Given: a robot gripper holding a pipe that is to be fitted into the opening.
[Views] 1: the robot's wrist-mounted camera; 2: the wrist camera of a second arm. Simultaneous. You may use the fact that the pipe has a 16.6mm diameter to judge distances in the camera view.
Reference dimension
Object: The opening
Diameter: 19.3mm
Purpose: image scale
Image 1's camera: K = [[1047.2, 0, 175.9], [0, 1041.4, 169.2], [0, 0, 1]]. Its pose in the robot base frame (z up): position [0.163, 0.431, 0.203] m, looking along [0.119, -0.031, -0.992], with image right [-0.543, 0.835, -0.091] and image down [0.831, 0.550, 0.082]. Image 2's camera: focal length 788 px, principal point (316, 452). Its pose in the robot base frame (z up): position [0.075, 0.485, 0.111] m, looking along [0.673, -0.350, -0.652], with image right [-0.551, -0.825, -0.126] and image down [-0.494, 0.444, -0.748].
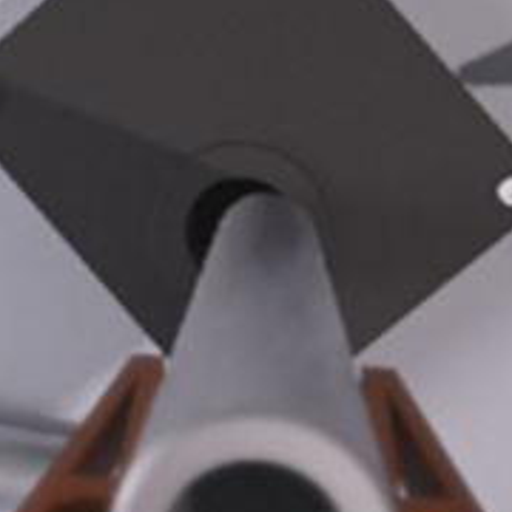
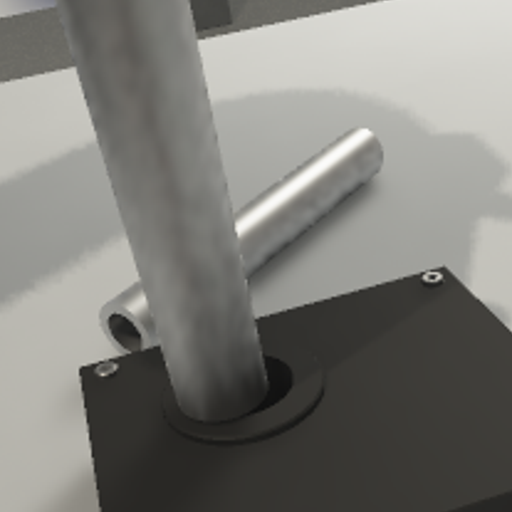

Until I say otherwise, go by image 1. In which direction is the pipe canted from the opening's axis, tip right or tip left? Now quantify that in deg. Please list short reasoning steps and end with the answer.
Tip at (266, 242)
50 mm back along its center line: (264, 305)
If it were straight, that would be at (264, 305)
The difference has a component of 0.0 px left
At about 8.36 px/mm, that's 0.0 / 8.36 = 0.0 mm
Its back end leans asin(0.0 / 50) = 0° that way
Answer: 0°
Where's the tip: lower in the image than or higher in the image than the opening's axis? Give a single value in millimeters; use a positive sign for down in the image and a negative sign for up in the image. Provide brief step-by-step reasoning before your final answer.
Tip at (266, 242), opening at (240, 232)
Gap along the axis ≈ 1.1 mm
Pushed straight in, it lands at (266, 241)
Its miss has a component of 8.3 px down in the image
Scale that way ≈ 5.85 px/mm
Offset = 8.3 / 5.85 = 1.4 mm
Answer: 1.4
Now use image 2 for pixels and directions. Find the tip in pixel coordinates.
(223, 392)
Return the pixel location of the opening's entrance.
(242, 384)
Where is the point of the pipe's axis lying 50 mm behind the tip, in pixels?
(150, 106)
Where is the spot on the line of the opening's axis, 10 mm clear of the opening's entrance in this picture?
(231, 338)
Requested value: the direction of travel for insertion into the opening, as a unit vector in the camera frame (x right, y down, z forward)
[0.13, 0.75, 0.65]
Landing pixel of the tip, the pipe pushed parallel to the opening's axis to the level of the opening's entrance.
(224, 397)
